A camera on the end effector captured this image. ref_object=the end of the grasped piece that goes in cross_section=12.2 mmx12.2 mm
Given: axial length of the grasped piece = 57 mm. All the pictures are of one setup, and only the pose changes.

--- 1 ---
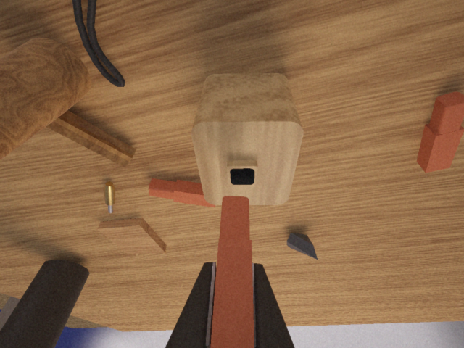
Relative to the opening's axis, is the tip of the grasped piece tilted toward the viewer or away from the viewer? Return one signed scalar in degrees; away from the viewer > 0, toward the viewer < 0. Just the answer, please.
-4

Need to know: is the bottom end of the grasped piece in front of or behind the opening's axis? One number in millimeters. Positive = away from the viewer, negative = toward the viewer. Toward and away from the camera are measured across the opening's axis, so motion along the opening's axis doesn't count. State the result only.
+1.2

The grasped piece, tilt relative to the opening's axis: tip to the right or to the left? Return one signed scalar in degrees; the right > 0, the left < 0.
0
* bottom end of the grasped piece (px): (235, 203)

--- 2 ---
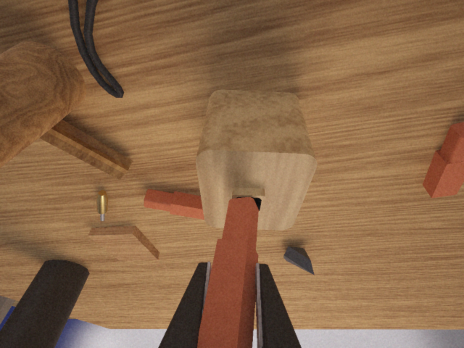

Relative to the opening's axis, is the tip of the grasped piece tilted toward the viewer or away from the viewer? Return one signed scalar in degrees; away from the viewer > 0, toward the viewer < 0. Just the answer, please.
0

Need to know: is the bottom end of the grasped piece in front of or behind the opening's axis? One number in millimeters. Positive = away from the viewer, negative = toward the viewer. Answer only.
-0.9

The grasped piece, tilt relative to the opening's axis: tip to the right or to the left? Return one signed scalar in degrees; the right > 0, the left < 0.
+5
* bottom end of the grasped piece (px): (244, 205)

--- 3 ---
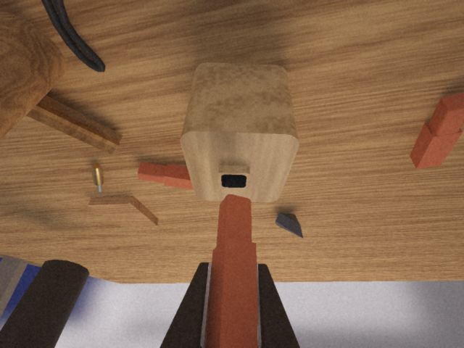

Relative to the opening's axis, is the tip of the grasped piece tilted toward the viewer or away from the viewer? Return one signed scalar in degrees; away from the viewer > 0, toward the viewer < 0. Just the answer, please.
+4

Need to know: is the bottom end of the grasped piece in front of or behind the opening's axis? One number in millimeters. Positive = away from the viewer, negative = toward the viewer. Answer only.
-1.1

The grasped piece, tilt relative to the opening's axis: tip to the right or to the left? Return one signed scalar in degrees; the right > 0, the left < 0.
0
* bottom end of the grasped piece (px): (235, 202)

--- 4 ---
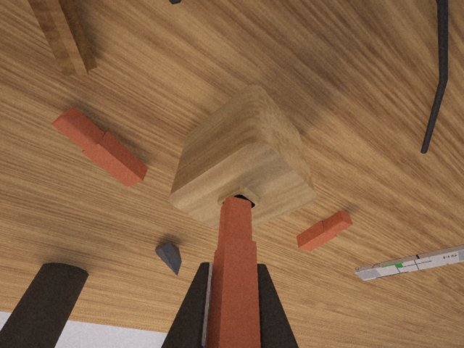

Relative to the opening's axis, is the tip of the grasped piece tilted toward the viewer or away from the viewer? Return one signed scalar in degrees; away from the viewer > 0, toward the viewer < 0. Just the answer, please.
0

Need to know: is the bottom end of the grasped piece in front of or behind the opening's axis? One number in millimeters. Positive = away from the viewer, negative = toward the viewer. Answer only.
-0.2

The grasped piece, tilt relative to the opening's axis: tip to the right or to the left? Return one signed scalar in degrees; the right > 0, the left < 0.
0
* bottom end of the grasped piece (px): (235, 205)

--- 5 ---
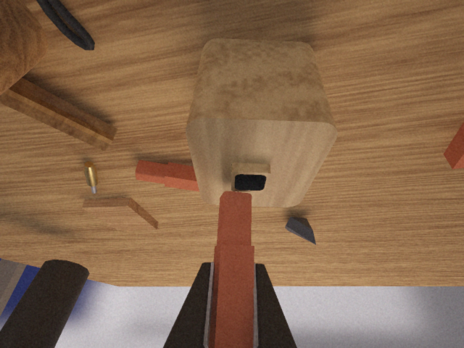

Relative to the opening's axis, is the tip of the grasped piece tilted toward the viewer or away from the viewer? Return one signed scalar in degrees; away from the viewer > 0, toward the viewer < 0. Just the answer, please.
-12

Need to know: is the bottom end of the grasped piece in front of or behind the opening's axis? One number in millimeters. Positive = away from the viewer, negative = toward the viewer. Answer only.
+8.2

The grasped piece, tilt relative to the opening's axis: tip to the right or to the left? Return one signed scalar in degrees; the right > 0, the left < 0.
+1
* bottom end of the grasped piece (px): (235, 195)

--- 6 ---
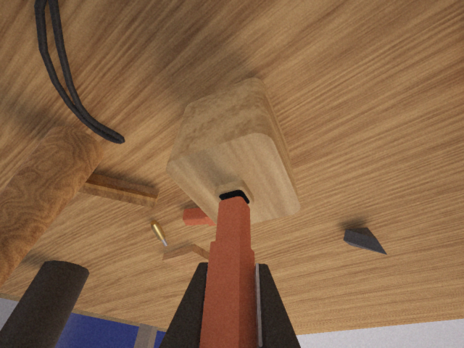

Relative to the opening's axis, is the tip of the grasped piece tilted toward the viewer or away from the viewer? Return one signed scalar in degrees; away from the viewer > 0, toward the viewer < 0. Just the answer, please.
0

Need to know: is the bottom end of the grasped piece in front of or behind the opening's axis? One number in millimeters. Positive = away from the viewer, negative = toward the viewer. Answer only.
0.0

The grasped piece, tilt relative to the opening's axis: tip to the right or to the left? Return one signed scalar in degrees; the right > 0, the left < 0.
0
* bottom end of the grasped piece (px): (234, 205)

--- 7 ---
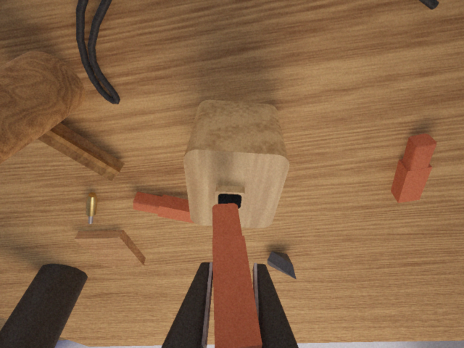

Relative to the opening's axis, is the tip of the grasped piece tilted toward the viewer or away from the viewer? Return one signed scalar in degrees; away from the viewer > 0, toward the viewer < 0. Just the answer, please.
+9

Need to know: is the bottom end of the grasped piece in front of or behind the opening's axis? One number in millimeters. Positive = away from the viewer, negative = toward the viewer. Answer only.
-3.4

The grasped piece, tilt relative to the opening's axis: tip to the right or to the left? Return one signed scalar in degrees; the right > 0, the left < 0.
-6
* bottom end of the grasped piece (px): (224, 212)

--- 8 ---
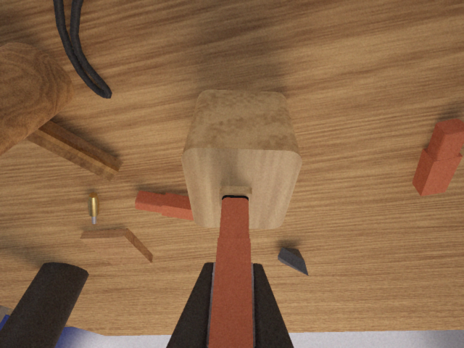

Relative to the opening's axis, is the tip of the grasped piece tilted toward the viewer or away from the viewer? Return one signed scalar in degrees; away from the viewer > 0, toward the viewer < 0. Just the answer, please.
0

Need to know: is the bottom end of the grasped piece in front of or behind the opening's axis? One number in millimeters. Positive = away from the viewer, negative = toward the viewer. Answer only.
0.0

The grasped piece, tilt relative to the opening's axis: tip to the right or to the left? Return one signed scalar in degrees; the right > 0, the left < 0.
0
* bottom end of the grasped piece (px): (235, 205)
